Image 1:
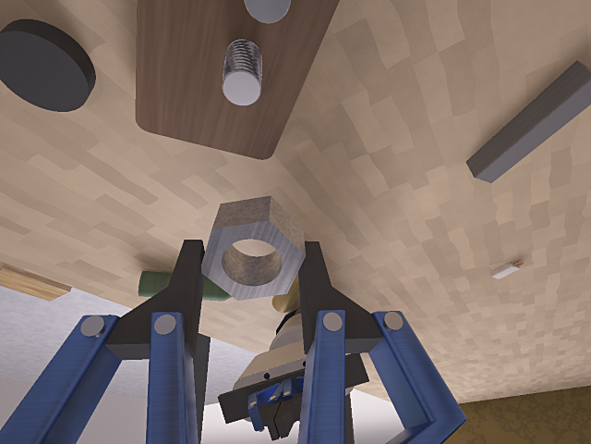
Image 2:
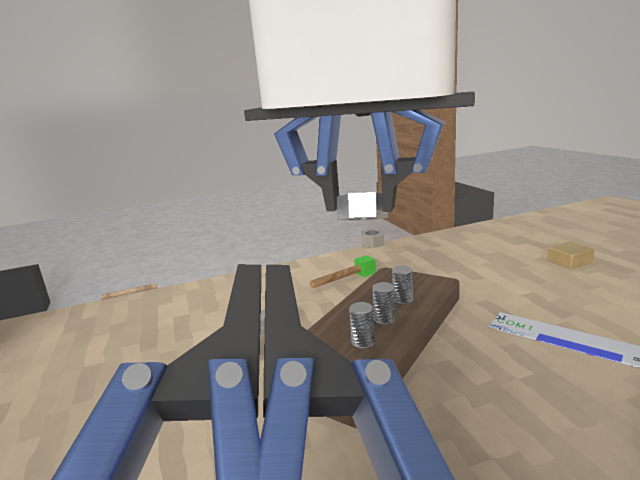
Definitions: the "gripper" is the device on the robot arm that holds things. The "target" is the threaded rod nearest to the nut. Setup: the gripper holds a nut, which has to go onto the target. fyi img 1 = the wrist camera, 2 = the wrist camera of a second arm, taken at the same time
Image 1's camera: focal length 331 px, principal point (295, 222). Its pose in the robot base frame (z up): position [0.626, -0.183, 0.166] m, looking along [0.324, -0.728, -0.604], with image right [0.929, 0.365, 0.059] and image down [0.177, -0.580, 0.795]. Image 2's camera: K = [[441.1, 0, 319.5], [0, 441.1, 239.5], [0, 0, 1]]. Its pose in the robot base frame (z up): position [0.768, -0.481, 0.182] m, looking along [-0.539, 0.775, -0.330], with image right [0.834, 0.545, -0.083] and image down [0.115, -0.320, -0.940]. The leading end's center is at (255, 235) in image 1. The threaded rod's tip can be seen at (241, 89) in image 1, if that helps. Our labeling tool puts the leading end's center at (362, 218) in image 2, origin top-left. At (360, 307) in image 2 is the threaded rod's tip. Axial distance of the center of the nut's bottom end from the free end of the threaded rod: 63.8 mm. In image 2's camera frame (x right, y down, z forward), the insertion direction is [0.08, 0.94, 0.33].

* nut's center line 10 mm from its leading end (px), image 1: (253, 255)
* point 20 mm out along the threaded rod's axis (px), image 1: (239, 120)
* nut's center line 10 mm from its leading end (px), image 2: (361, 201)
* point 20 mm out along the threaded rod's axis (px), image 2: (359, 279)
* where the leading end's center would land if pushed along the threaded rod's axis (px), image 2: (367, 315)
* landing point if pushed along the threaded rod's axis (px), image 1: (257, 111)

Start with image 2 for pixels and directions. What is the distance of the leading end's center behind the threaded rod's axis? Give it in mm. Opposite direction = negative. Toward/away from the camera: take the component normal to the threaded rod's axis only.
-11.1

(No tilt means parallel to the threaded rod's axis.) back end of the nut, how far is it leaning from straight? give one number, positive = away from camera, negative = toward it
+20.5°

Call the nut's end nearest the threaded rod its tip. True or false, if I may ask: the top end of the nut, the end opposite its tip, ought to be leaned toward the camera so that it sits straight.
True
